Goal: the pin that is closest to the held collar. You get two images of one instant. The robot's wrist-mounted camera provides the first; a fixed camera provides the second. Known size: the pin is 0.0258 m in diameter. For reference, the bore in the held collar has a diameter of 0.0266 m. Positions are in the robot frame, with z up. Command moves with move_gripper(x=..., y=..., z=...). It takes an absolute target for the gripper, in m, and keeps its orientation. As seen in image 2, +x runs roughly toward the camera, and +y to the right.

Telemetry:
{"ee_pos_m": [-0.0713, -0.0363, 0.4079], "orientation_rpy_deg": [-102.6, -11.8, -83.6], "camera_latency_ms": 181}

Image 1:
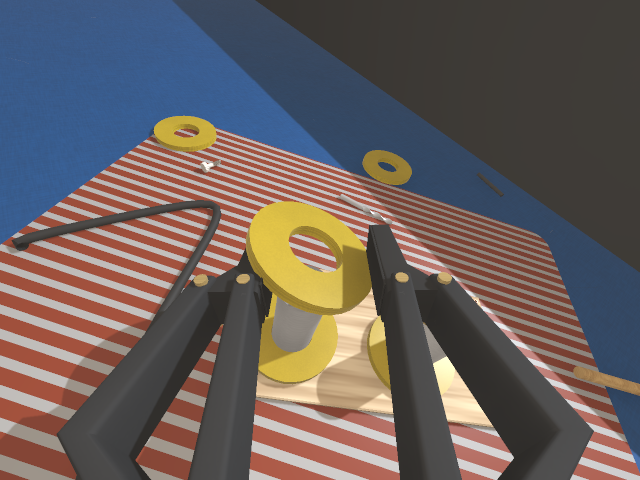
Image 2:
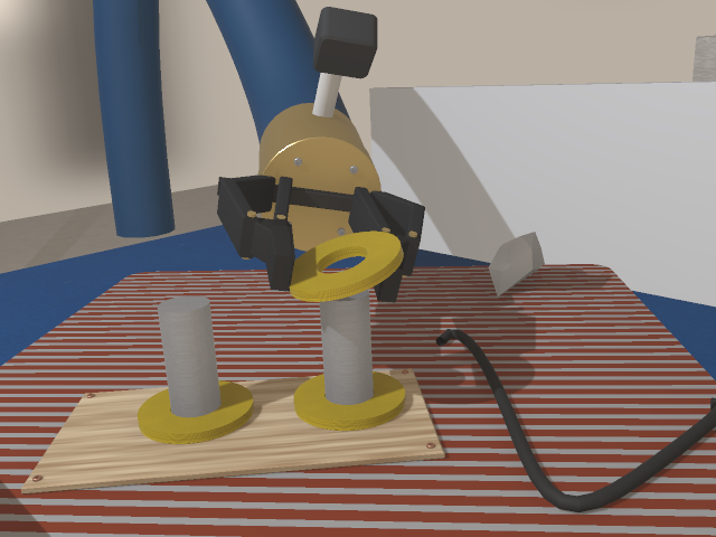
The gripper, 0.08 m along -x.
move_gripper(x=-0.1513, y=-0.0363, z=0.4079)
